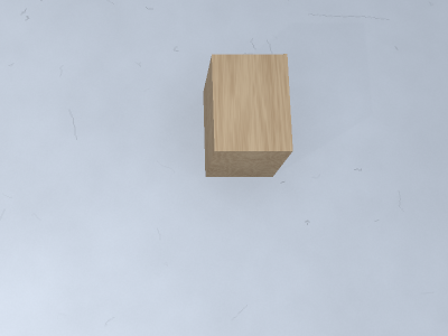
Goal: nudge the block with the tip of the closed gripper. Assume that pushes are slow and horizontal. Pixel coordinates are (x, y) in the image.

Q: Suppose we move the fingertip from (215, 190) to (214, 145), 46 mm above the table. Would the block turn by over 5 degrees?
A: Yes
